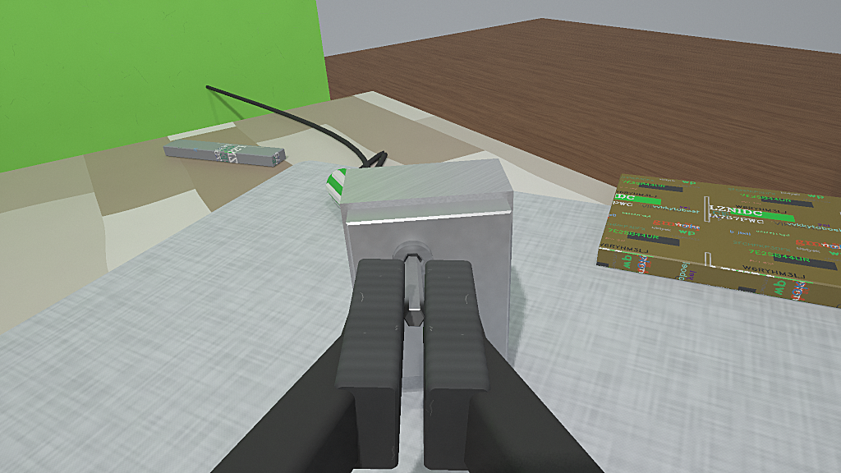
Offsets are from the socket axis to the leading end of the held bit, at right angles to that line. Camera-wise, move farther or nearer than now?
Farther

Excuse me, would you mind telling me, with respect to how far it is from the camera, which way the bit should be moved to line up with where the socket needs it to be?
Farther from the camera

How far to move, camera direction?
0.6 mm away from the camera.

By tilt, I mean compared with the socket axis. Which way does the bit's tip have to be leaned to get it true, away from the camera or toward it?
Toward
